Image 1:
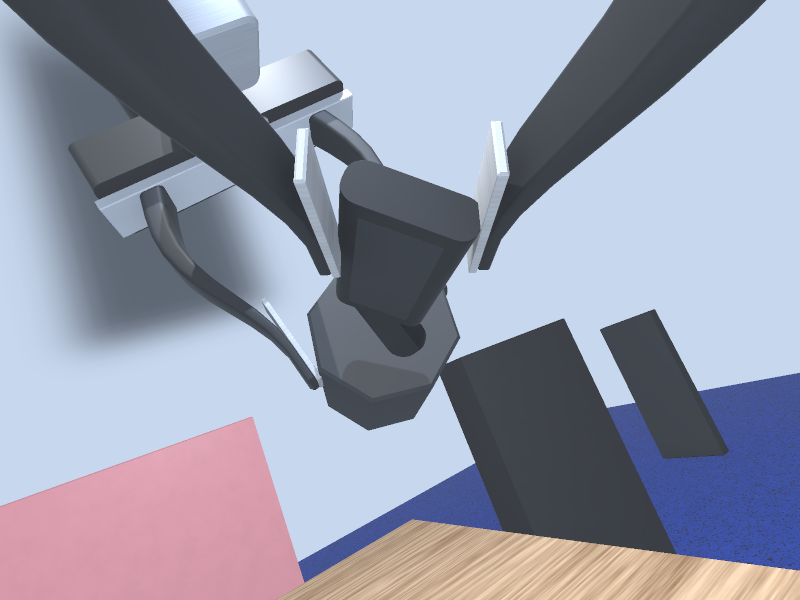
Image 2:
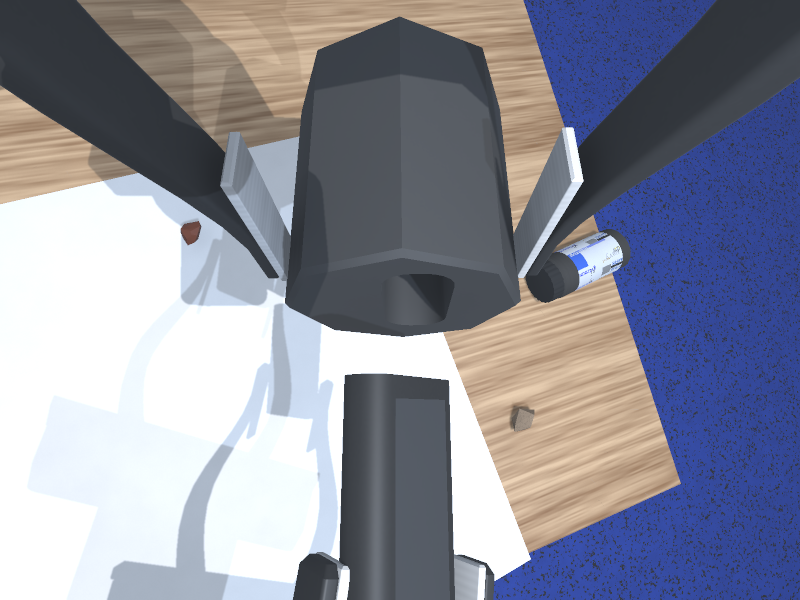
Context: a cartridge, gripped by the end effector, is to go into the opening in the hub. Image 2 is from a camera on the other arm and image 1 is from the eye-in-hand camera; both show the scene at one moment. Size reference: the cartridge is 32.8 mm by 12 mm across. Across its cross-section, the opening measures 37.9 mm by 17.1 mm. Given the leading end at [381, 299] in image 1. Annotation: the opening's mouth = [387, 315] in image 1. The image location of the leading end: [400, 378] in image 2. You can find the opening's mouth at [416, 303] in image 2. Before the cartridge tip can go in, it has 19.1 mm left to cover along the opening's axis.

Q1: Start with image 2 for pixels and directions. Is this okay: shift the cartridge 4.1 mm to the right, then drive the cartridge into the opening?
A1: No. Swing the cartridge's back end 6° nearer to the camera, pivoting on its leading end. Twist it 35° clockwise, as seen from its back end. Then make that move, and guide it straight in.

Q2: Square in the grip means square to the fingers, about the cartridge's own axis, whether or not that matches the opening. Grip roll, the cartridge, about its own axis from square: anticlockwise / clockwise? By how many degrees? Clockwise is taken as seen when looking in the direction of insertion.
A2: 19° clockwise

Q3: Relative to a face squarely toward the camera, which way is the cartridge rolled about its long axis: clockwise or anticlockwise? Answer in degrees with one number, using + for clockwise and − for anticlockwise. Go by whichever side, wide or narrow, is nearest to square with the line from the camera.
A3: -35
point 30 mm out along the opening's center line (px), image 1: [392, 280]
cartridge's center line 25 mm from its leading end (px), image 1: [390, 272]
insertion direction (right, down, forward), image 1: [-0.09, 0.43, 0.90]
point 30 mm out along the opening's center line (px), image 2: [419, 425]
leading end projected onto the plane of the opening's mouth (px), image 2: [400, 303]
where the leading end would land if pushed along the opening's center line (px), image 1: [378, 320]
